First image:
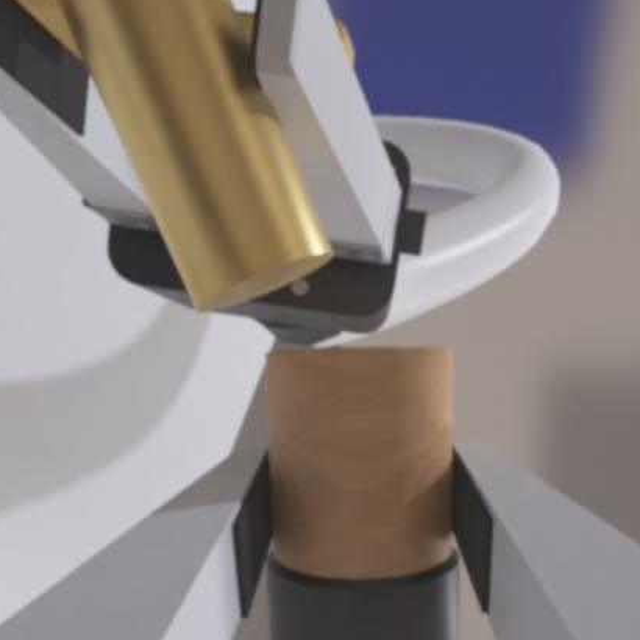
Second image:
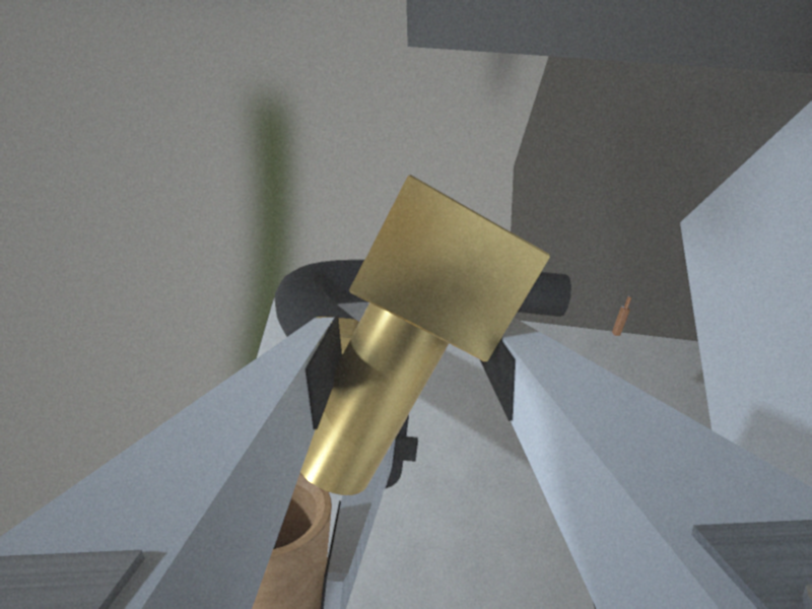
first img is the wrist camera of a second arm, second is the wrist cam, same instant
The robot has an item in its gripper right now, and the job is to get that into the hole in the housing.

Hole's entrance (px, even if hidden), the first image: (358, 350)
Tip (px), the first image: (265, 283)
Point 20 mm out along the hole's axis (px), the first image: (355, 234)
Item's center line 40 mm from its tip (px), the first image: (159, 34)
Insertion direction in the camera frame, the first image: [0.02, 0.99, 0.14]
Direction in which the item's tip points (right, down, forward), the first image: [0.38, 0.91, 0.18]
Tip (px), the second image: (332, 463)
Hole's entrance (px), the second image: (272, 506)
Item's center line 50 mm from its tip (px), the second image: (412, 316)
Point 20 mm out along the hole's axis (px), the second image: (274, 445)
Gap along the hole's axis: 11 mm
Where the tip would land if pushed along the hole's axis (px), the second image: (329, 494)
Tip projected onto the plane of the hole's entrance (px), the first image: (268, 351)
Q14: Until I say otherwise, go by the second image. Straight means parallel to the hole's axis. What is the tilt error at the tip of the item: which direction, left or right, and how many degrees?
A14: Left, 21°
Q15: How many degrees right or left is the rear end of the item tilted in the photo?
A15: 21° right.
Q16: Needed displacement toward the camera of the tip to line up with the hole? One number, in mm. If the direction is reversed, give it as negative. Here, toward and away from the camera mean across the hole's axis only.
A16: 4
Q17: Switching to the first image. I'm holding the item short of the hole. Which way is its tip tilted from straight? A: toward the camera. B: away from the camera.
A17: B
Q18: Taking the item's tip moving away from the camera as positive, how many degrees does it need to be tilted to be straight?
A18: -2°
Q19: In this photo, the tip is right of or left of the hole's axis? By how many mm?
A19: Left, 16 mm
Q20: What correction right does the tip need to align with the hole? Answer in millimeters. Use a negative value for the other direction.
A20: 16
